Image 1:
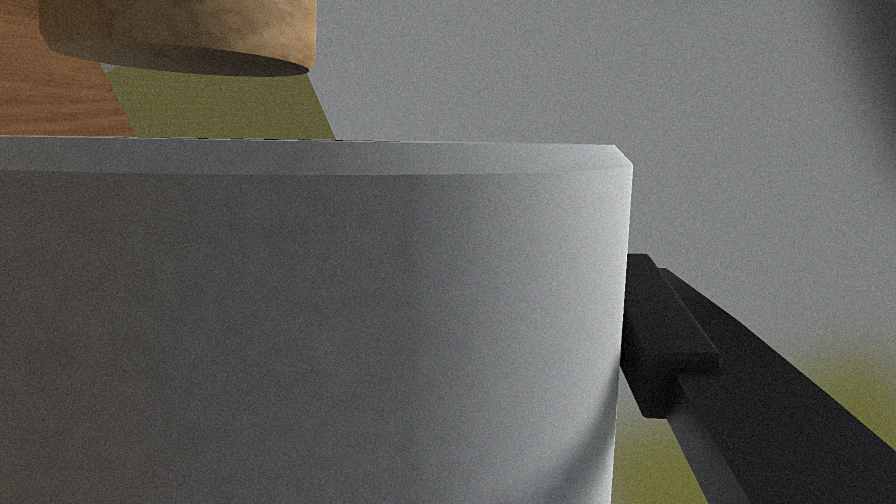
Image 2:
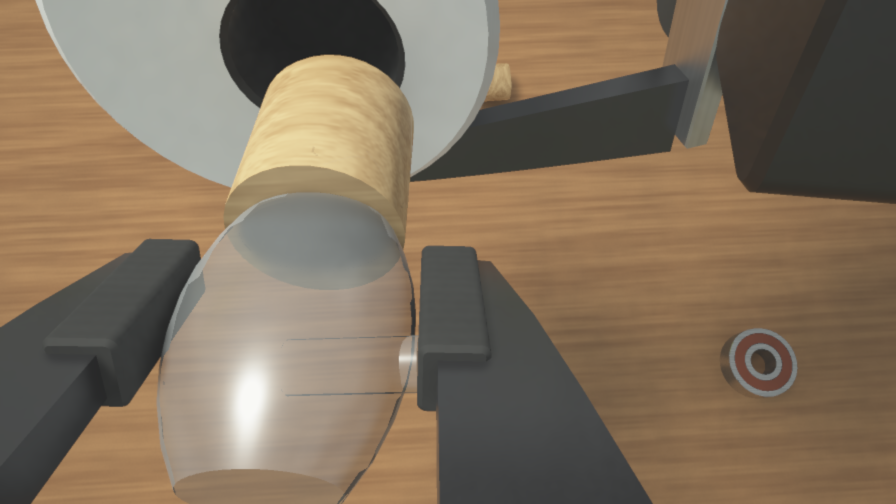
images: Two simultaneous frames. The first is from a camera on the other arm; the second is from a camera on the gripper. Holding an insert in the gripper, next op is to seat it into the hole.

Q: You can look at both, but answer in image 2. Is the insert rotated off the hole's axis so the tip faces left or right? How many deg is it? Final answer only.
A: 1° right
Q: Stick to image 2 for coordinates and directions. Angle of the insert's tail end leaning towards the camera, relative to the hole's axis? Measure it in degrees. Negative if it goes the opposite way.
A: 1
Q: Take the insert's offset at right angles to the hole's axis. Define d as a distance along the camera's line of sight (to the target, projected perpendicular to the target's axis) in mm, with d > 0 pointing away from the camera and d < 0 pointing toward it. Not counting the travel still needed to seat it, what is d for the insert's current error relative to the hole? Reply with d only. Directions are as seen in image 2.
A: 4
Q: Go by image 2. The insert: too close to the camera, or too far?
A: Too far
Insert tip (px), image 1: [188, 62]
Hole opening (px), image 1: [271, 139]
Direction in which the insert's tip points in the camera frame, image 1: [-0.04, 0.99, 0.16]
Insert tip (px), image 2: [340, 118]
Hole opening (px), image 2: [314, 58]
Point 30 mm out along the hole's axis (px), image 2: [279, 201]
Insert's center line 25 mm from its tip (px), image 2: [314, 241]
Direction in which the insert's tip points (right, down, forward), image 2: [0.01, -0.74, 0.67]
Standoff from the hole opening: 7 mm
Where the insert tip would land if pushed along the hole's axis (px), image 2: [345, 92]
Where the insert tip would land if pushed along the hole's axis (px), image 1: [192, 138]
